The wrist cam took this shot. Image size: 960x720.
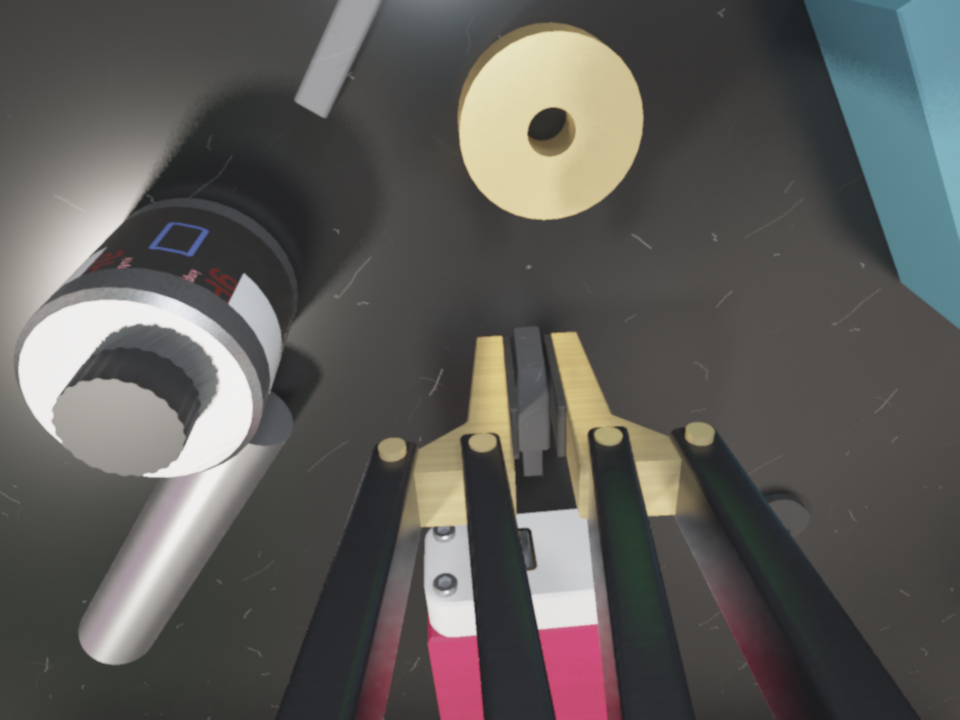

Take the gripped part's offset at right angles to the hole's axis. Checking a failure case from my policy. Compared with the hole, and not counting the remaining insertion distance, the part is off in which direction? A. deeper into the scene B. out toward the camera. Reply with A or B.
A
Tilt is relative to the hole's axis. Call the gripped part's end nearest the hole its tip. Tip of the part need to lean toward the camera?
Yes
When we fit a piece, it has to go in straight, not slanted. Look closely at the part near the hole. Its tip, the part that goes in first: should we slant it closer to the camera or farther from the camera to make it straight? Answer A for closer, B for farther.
A
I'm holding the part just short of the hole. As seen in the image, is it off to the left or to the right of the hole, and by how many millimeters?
To the right, 3 mm
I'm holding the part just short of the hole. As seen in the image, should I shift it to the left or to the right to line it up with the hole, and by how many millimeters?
To the left, 3 mm
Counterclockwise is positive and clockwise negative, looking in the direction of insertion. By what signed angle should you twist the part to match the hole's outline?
+3°
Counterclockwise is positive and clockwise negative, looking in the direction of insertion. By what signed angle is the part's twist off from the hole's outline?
-3°
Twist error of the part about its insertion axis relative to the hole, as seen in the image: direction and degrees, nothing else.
clockwise 3°
